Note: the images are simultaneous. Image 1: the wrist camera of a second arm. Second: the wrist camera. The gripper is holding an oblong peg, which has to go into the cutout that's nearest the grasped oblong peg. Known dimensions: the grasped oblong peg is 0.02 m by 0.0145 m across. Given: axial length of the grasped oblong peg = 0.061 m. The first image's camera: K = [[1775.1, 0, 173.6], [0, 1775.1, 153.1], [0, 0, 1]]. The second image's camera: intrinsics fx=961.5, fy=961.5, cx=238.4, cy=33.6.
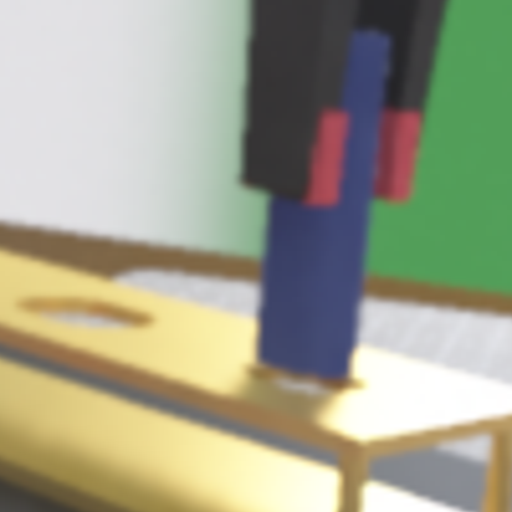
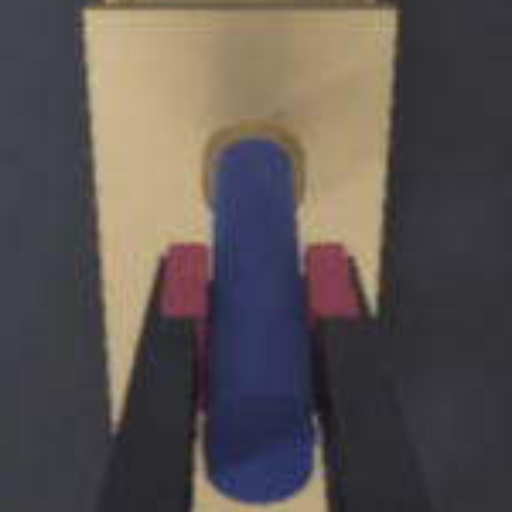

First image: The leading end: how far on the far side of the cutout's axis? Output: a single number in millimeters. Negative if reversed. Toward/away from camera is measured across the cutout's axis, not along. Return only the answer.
0

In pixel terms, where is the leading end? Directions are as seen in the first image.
(303, 365)

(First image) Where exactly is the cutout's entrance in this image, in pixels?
(305, 376)

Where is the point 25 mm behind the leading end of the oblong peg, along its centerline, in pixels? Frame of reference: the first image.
(316, 229)

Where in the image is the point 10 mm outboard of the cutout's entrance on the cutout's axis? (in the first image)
(310, 322)

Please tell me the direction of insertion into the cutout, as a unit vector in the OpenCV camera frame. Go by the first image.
[-0.09, 0.99, 0.10]

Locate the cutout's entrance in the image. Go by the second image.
(253, 175)

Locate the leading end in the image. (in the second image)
(253, 184)

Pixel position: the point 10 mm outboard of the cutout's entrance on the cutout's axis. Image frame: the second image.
(254, 206)

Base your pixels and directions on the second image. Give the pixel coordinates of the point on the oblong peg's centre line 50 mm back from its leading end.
(257, 386)

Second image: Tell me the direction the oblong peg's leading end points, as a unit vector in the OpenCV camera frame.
[0.00, -0.41, 0.91]

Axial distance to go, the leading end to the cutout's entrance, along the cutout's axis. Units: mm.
2 mm

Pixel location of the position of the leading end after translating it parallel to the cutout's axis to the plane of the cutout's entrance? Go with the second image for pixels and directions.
(253, 179)

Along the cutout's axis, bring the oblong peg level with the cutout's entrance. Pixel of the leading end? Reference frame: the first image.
(302, 375)

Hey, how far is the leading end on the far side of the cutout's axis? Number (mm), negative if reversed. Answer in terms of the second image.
1
